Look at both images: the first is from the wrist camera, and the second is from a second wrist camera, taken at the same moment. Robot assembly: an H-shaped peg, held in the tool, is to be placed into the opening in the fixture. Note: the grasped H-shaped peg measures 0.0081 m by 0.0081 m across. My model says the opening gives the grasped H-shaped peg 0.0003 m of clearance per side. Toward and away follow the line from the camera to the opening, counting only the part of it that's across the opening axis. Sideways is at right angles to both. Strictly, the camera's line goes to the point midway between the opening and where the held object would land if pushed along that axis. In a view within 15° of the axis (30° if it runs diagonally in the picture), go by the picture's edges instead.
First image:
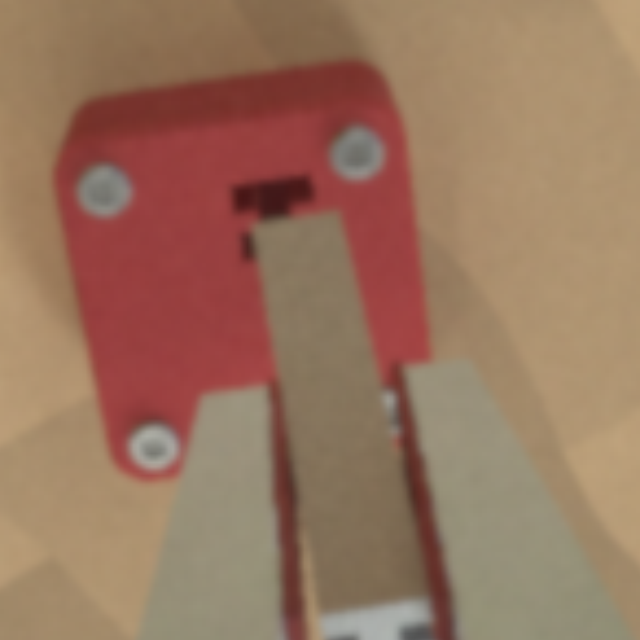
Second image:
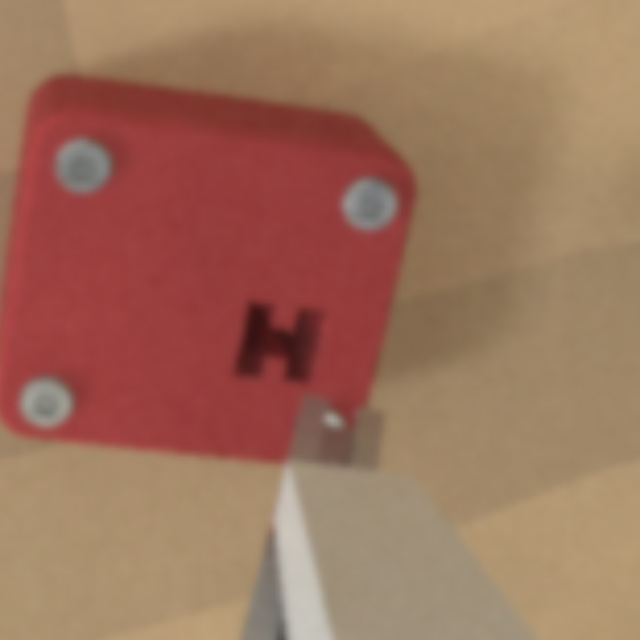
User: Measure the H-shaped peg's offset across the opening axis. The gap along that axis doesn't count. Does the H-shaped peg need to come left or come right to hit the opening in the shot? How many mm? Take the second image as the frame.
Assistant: Left, 1 mm

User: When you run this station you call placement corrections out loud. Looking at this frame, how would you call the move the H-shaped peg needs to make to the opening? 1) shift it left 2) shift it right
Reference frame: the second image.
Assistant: 1

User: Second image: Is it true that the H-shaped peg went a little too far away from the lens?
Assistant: Yes

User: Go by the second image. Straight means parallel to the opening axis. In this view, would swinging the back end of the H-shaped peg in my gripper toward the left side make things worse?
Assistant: Yes

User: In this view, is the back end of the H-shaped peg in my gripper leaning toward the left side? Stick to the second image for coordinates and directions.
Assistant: Yes

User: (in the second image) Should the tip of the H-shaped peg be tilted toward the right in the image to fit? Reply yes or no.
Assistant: no
